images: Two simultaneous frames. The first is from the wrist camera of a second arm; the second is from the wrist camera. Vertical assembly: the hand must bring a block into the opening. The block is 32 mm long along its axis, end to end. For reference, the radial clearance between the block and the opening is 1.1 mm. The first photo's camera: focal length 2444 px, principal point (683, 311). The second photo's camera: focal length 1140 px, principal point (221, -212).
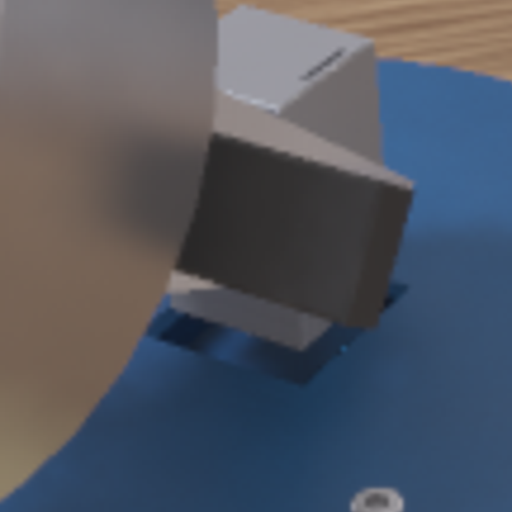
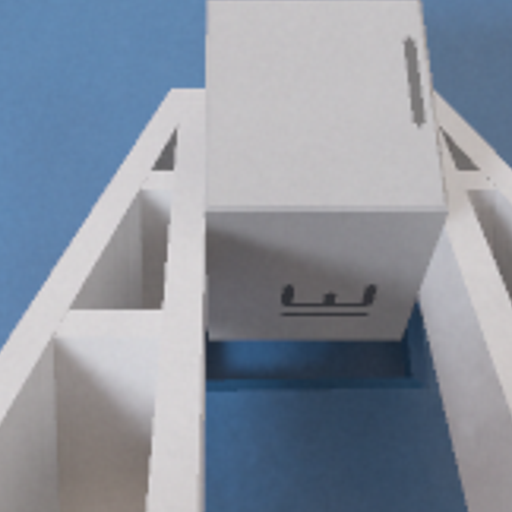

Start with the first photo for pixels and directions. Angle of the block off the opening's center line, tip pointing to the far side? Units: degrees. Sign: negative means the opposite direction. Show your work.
Tip at (282, 292)
30 mm back along its center line: (261, 70)
If it were straight, that would be at (261, 70)
The difference has a component of 0.0 px to the far side
At about 4.2 px/mm, that's 0.0 / 4.2 = 0.0 mm
Its back end leans asin(0.0 / 30) = 0° that way
Answer: 0

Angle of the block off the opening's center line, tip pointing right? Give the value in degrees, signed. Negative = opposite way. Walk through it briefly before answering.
Tip at (282, 292)
30 mm back along its center line: (261, 70)
If it were straight, that would be at (261, 70)
The difference has a component of 0.0 px left
At about 9.02 px/mm, that's 0.0 / 9.02 = 0.0 mm
Its back end leans asin(0.0 / 30) = 0° that way
Answer: 0

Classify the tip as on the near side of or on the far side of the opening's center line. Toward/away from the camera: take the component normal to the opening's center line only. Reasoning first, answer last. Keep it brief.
The first photo: tip at (282, 292), opening at (276, 309)
The second photo: tip at (299, 244), opening at (299, 264)
Let g be the gap along the axis, d the offset away from the first photo's camera, and s the offset to the right in the first photo
s ≈ 0.9 mm
In the first photo it looks 1.9 mm out along the axis: 0.83 g + 0.55 d = 1.9
In the second photo it looks -0.2 mm across the axis (right is positive): -0.76 d + 0.65 s = -0.2
Solving: g = 1.6 mm, d = 1.0 mm
Answer: far side
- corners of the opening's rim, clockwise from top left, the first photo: (152, 330), (254, 246), (396, 289), (299, 377)
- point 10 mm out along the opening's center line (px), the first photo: (269, 238)
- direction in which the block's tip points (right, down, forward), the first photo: [-0.01, 0.83, 0.56]
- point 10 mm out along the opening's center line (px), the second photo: (304, 226)
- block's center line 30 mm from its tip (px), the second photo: (318, 108)
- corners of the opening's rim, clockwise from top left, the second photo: (197, 167), (389, 164), (413, 372), (197, 376)
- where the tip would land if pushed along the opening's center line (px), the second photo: (299, 249)
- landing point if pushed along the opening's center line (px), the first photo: (283, 303)

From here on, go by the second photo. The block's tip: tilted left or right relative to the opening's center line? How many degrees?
0°
